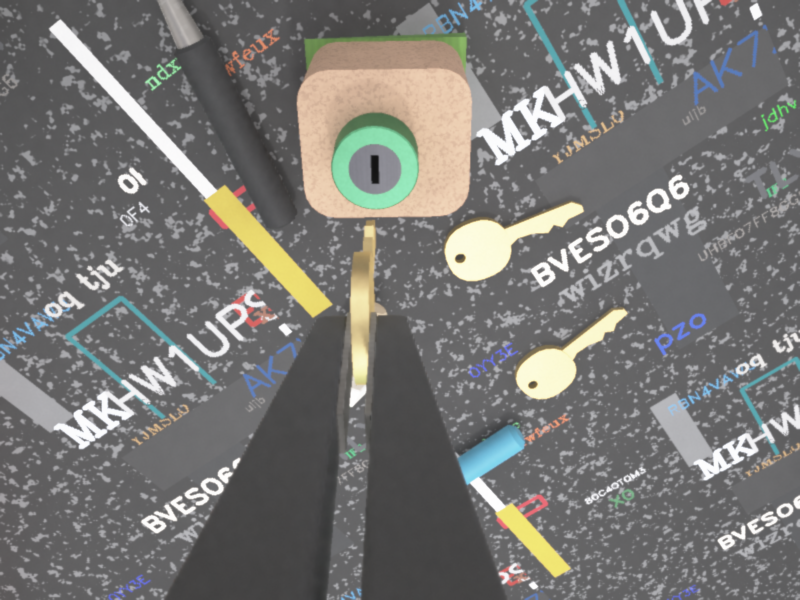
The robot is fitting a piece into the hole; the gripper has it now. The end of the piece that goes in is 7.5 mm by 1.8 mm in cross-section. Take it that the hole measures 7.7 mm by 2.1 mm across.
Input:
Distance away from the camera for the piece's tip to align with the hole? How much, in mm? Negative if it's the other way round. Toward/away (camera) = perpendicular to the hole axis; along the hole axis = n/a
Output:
-0.1
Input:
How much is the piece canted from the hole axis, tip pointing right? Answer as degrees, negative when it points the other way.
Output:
0
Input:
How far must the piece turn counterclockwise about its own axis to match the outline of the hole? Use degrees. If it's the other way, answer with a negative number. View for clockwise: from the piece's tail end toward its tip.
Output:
0
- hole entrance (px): (375, 169)
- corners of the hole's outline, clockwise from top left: (370, 154), (378, 154), (379, 183), (371, 184)
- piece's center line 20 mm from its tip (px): (367, 269)
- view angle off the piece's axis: 25 deg
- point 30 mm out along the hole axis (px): (371, 219)
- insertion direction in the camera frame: [-0.01, -0.51, 0.86]
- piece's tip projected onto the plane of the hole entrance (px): (375, 169)
